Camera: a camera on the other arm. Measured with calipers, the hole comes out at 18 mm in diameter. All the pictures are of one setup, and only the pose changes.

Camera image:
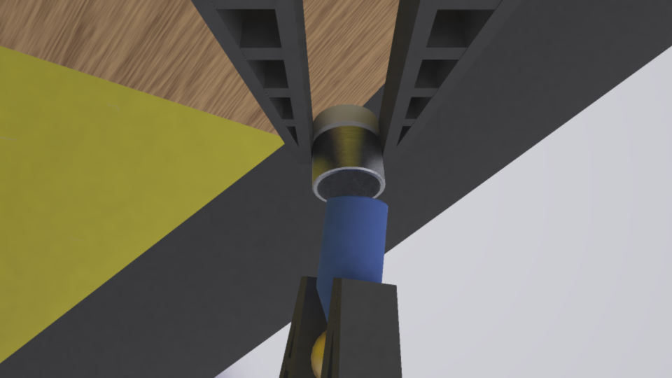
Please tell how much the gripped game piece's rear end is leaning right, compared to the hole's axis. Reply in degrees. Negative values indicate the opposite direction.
-9
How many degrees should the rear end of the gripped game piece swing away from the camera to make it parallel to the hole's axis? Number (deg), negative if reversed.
-16
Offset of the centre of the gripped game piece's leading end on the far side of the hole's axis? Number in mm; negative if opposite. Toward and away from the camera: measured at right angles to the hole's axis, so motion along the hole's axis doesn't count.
-1
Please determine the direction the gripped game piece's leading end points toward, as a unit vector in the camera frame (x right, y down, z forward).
[0.11, -0.96, 0.25]
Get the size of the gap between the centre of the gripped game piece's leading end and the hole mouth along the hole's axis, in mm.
5 mm

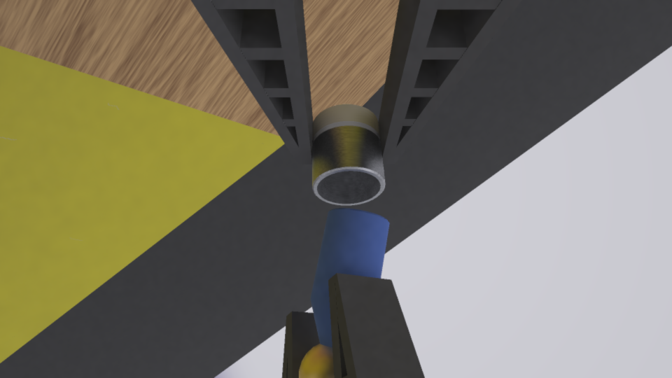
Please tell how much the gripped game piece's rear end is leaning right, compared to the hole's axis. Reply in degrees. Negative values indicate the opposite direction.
-14
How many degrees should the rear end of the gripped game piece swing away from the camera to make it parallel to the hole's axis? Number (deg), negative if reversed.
-13
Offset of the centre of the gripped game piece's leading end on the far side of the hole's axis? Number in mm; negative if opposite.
0
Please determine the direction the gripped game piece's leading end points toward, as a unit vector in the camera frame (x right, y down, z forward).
[0.19, -0.94, 0.29]
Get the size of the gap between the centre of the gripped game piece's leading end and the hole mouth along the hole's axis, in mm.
9 mm

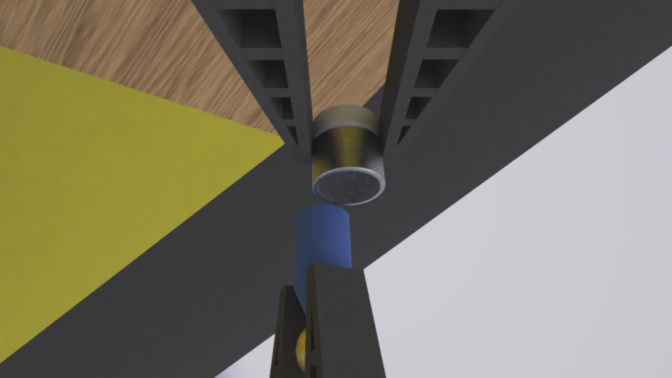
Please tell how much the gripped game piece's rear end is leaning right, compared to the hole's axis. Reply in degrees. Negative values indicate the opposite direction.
0
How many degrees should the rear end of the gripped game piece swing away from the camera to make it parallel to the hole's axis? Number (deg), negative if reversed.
0
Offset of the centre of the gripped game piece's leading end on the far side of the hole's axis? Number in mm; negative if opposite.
16
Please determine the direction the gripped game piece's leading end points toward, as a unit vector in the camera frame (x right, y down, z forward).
[-0.03, -0.85, 0.52]
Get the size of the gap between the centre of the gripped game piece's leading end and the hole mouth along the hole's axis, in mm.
0 mm

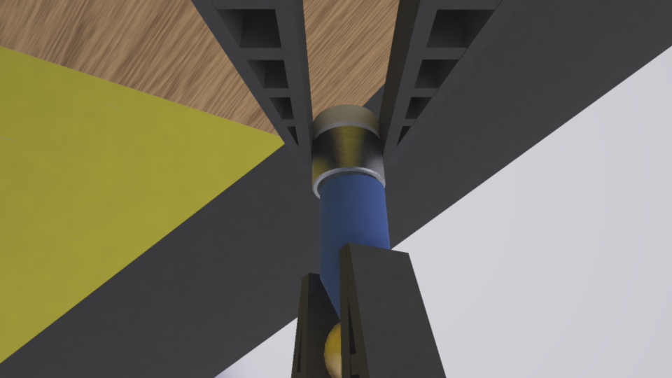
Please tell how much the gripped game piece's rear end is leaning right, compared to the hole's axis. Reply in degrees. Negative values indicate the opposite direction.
-1
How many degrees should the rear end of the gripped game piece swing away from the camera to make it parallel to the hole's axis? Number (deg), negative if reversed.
0
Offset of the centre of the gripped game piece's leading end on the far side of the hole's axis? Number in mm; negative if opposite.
-7
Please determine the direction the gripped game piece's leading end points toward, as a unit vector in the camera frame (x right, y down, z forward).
[-0.02, -0.86, 0.52]
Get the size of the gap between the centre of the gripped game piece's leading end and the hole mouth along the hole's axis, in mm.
5 mm
